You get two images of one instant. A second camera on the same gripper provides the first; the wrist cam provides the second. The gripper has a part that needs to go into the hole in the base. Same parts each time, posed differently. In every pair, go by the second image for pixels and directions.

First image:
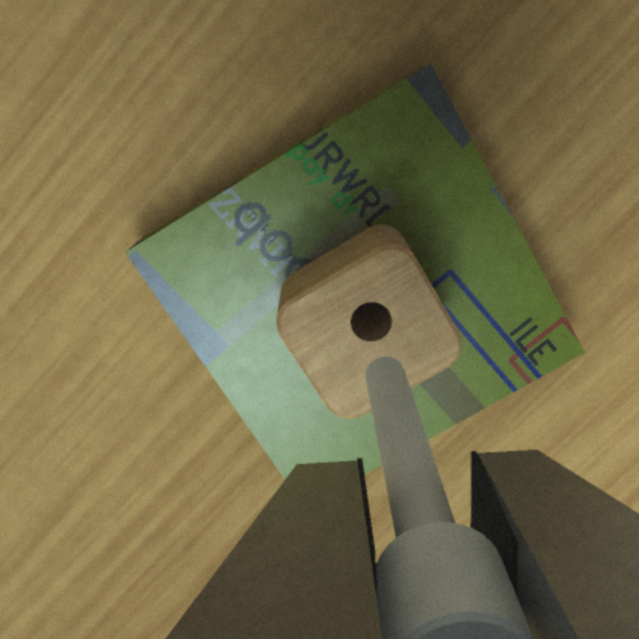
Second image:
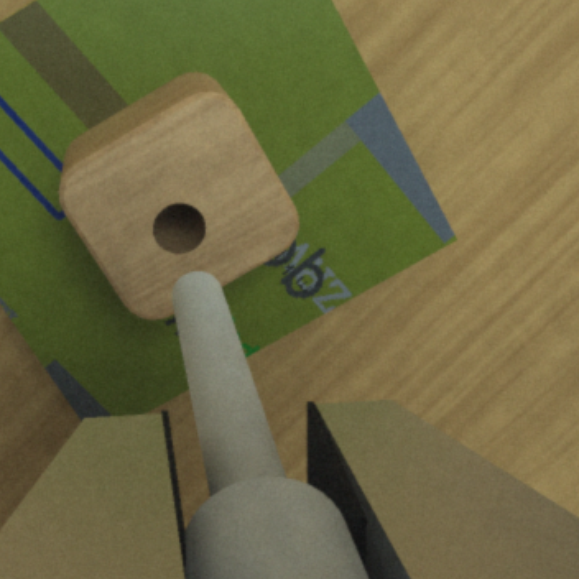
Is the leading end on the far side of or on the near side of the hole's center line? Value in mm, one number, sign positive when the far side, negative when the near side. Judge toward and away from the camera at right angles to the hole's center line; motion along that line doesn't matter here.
0

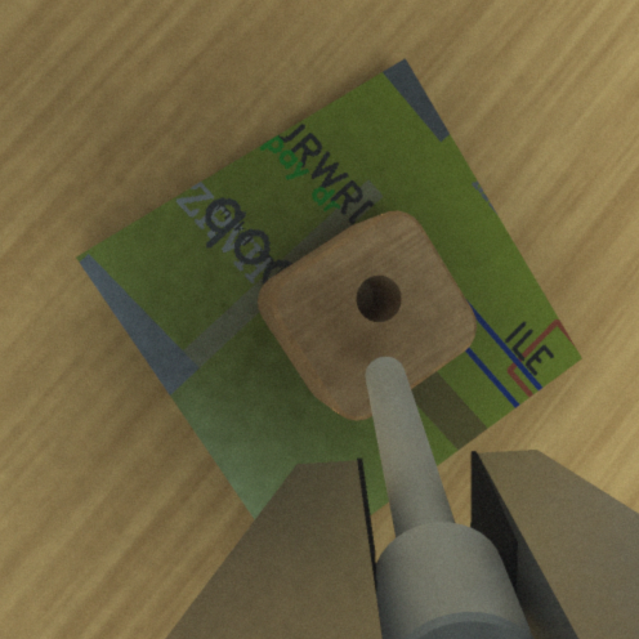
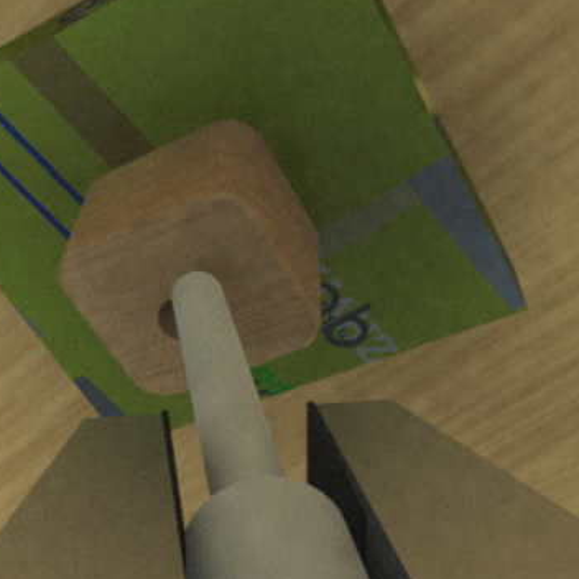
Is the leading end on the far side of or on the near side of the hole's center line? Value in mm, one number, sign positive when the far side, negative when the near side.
-13

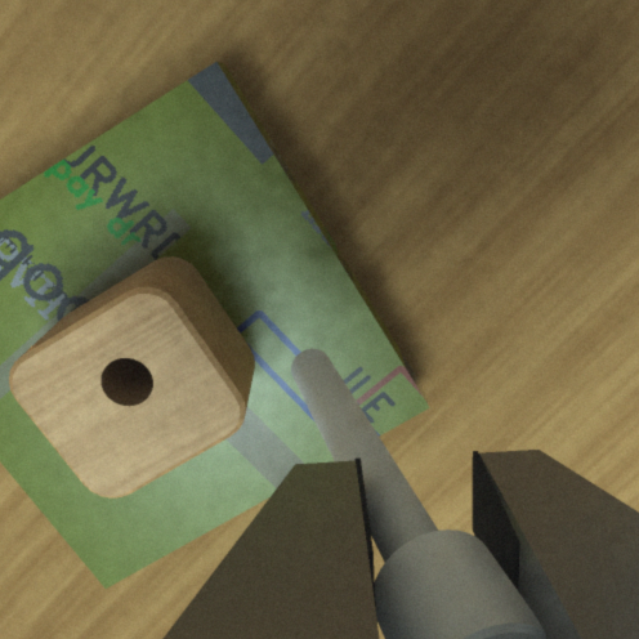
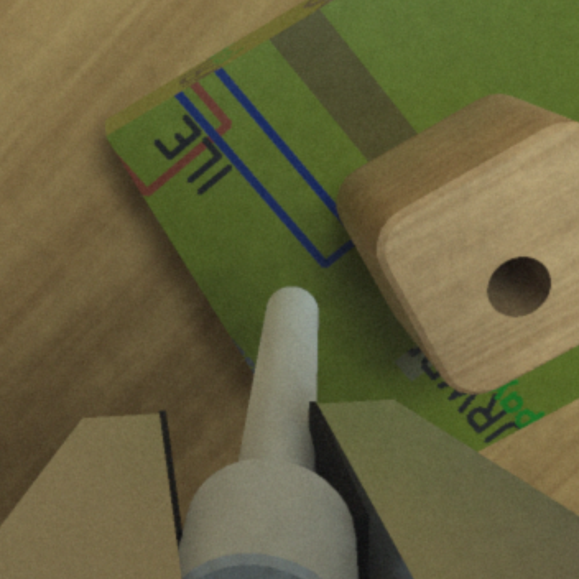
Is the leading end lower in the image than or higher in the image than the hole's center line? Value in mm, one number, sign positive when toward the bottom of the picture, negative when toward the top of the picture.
3

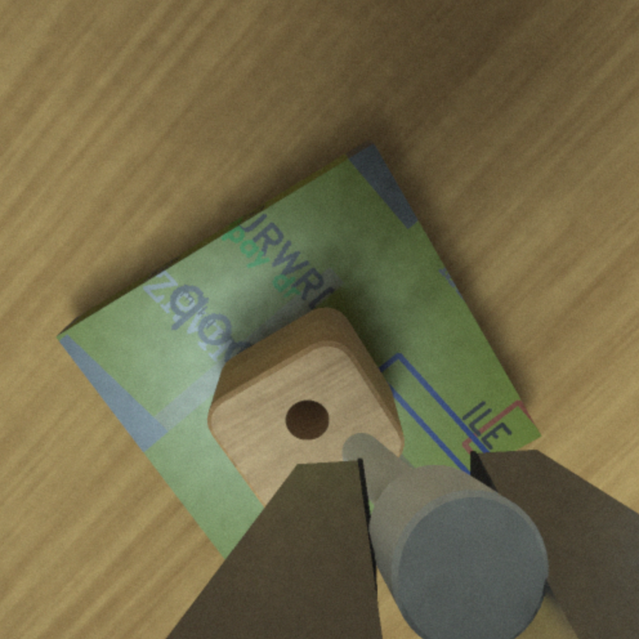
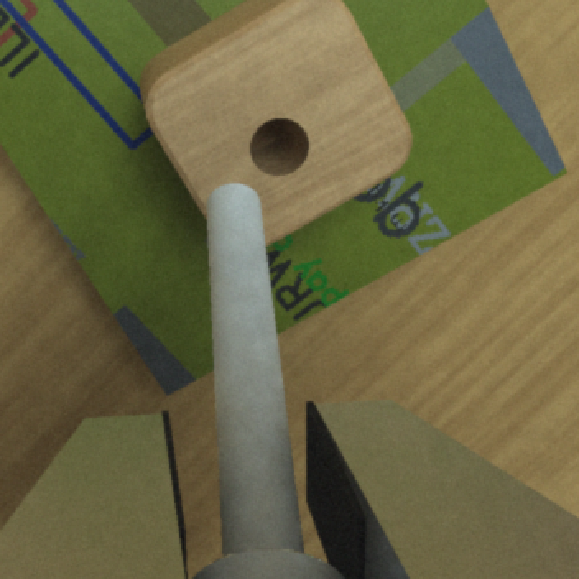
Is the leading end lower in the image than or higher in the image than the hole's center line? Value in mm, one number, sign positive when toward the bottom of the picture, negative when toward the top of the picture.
3

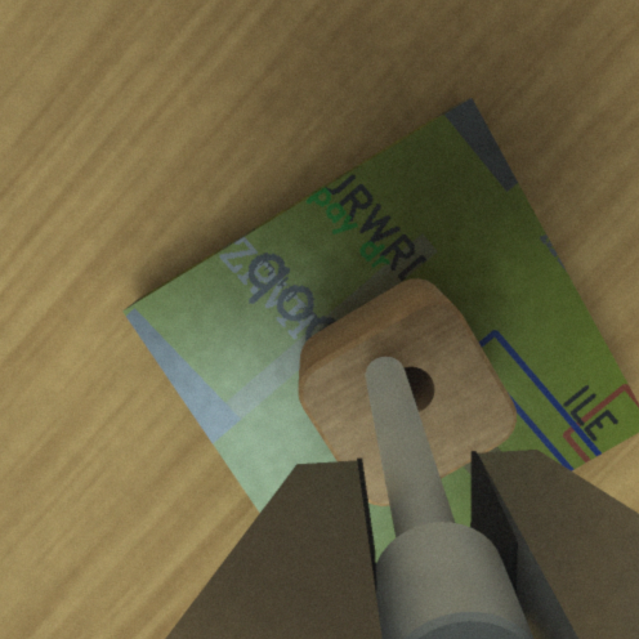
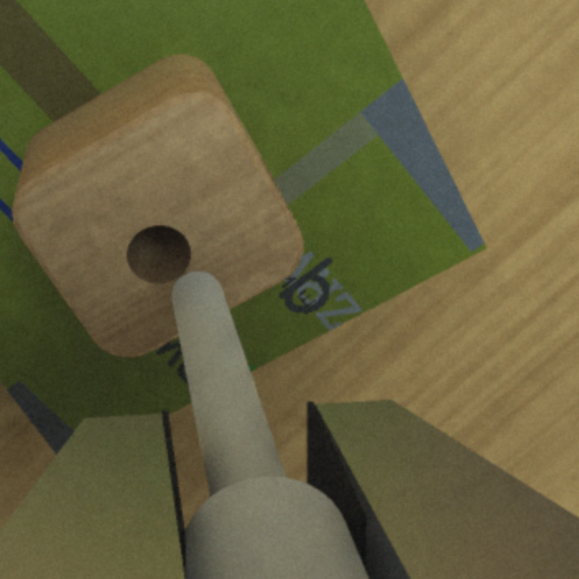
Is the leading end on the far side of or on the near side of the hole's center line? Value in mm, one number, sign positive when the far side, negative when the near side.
5
